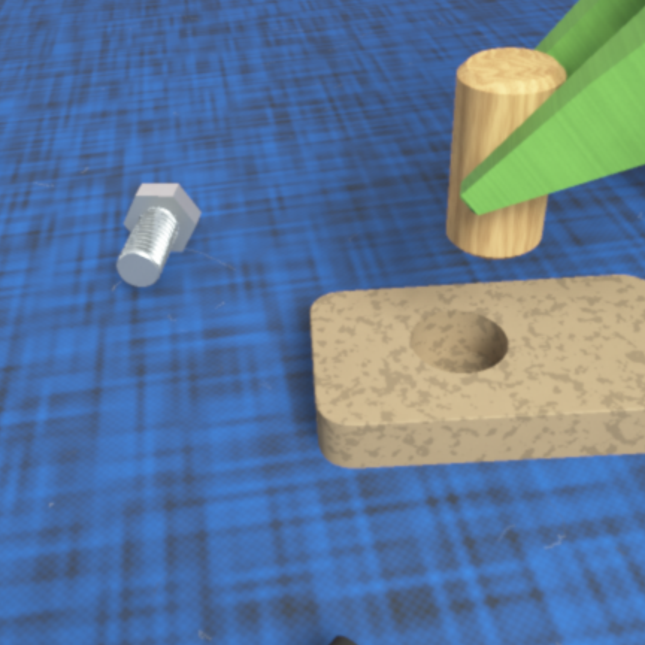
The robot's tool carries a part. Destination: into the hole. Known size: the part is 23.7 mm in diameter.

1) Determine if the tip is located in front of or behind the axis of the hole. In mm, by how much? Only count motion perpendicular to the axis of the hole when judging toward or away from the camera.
3 mm in front
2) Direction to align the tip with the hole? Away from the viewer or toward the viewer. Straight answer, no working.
Away
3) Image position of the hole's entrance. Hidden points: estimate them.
[458, 340]
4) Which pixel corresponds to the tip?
[492, 237]
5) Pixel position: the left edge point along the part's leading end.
[453, 234]
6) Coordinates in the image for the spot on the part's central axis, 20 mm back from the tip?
[500, 168]
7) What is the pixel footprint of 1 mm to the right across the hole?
3.5
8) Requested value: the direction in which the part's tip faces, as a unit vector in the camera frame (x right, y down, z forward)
[0.07, 0.79, 0.61]
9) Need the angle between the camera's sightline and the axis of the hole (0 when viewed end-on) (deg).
50
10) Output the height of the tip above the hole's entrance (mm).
38
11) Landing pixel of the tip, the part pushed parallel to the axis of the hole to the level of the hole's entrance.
[480, 349]
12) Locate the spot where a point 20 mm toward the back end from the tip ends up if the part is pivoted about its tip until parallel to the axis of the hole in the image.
[500, 168]
